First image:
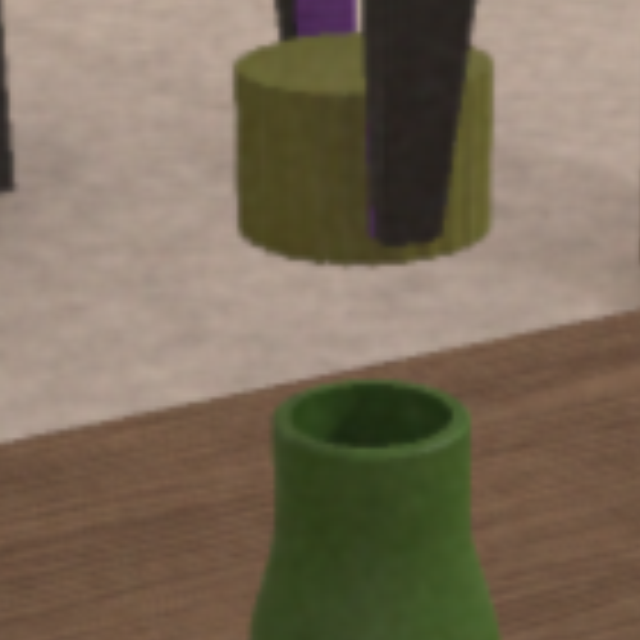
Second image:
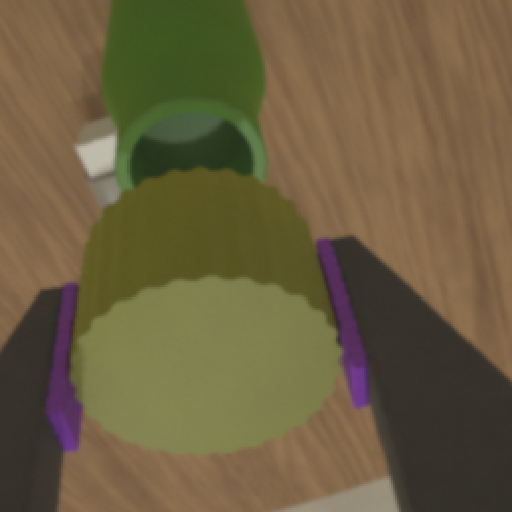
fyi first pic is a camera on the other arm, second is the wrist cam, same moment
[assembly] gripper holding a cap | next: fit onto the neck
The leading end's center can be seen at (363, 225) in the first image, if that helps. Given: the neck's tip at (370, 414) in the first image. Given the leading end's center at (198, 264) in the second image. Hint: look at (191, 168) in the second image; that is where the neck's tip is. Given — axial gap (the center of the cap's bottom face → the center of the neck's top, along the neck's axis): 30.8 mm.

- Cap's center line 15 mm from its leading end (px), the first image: (363, 127)
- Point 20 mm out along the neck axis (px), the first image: (369, 292)
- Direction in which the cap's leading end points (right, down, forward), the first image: [0.03, 0.94, 0.35]
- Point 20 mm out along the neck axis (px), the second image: (196, 228)
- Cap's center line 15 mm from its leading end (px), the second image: (203, 328)
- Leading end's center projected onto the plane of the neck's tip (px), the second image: (190, 165)
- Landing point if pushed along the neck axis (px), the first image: (366, 415)
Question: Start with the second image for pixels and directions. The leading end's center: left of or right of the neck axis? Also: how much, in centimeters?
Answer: 0.01 cm left
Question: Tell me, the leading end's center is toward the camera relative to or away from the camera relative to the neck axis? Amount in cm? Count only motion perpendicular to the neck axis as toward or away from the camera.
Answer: 0.07 cm toward
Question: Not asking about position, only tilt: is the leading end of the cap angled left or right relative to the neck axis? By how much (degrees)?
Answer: 0°
